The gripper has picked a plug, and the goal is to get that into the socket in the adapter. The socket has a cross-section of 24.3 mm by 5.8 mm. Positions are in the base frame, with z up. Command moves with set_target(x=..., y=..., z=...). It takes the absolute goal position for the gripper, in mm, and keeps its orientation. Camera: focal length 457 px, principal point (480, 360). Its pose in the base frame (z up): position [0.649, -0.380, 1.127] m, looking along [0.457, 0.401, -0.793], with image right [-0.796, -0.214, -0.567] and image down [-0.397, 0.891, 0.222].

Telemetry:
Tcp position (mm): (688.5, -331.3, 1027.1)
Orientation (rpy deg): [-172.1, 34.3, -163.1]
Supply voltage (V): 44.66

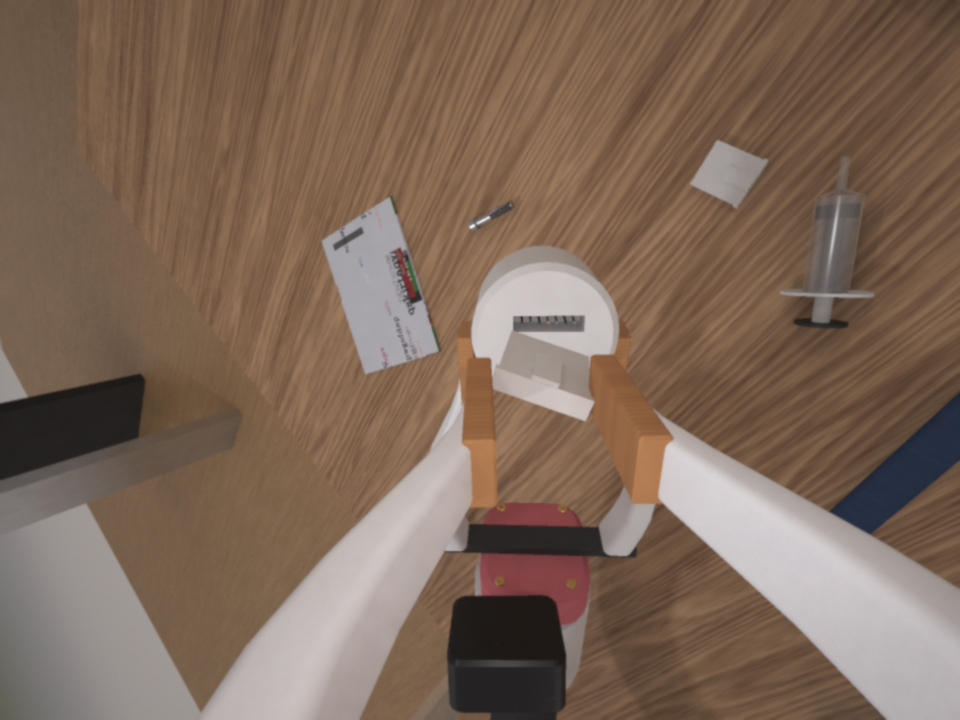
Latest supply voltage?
44.66 V
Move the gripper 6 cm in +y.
set_target(x=688.5, y=-271.3, z=1027.1)
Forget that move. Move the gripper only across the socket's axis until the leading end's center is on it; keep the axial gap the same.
set_target(x=687.1, y=-333.1, z=1026.3)
